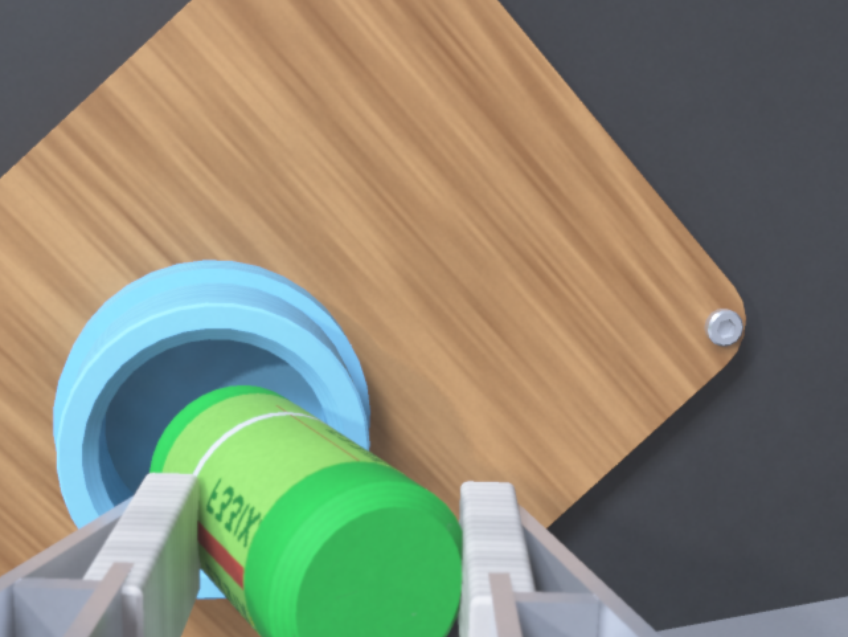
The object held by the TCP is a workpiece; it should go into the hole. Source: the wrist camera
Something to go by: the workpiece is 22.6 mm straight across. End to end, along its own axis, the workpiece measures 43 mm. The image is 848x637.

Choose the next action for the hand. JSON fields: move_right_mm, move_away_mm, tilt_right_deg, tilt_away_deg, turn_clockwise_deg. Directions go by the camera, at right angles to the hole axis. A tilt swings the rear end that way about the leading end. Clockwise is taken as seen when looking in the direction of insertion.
{"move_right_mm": -1.7, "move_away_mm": 0.2, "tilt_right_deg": -19, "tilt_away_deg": -1, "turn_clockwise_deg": 0}

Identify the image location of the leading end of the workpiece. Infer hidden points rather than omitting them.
(229, 466)

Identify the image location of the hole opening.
(216, 455)

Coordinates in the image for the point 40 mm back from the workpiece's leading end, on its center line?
(366, 583)

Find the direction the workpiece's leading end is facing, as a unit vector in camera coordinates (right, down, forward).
[-0.47, -0.19, 0.86]

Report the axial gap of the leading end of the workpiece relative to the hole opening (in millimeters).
5.4 mm

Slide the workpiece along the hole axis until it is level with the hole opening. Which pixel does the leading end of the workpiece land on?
(228, 453)
